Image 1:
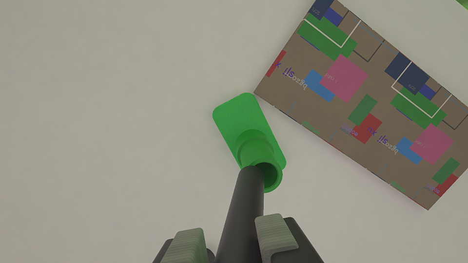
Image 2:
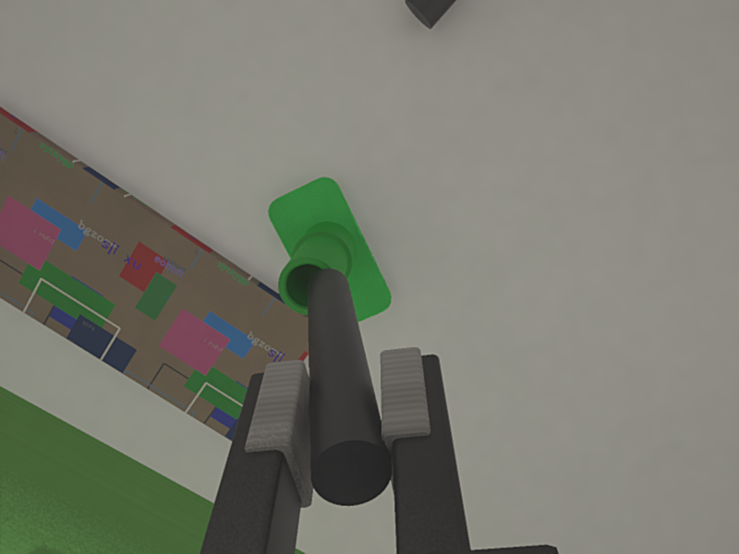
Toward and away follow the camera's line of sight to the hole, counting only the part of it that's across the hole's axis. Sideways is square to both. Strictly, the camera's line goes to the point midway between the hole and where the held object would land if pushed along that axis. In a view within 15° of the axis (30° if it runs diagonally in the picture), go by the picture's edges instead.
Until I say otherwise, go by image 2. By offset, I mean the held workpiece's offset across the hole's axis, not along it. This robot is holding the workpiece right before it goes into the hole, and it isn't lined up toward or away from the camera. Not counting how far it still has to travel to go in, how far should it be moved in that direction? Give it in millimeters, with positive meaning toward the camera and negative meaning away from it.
-3 mm
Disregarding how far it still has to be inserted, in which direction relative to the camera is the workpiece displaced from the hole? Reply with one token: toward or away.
toward
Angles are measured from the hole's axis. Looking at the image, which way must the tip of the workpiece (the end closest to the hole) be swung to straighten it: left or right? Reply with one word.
right
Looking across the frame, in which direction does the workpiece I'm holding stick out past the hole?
To the right.
